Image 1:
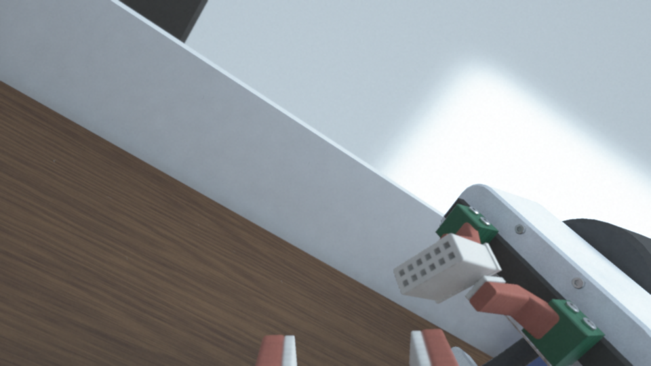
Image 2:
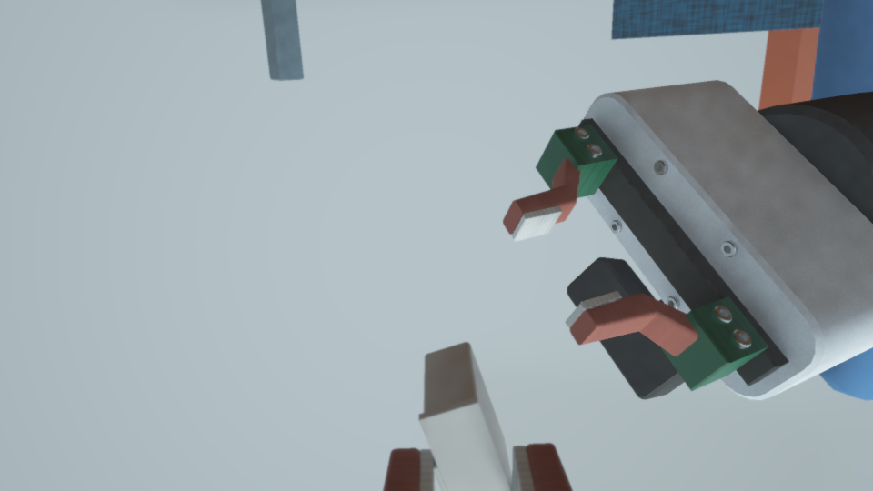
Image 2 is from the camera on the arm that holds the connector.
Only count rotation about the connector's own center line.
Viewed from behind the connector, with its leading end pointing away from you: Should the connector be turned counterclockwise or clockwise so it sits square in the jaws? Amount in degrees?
Clockwise, 17°
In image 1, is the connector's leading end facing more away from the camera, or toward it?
Toward
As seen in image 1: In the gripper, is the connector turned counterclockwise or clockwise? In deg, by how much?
Clockwise, 17°
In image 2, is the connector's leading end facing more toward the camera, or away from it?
Away
